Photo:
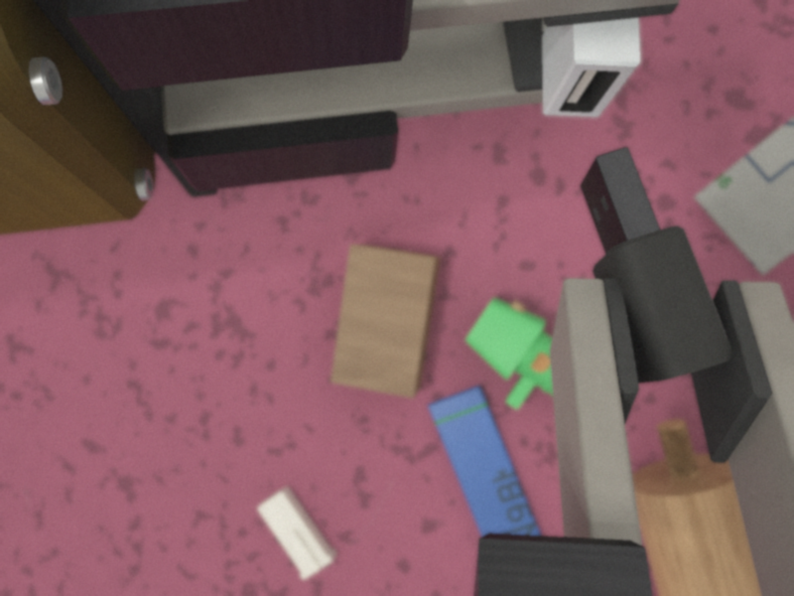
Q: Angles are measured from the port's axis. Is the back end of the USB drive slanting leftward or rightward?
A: It slants rightward.
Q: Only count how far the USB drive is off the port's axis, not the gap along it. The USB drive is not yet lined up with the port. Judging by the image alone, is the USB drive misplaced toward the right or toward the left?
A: Toward the right
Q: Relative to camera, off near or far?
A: Far
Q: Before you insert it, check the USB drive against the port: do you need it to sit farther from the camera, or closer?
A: Closer
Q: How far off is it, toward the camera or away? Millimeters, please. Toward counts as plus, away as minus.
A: -1 mm
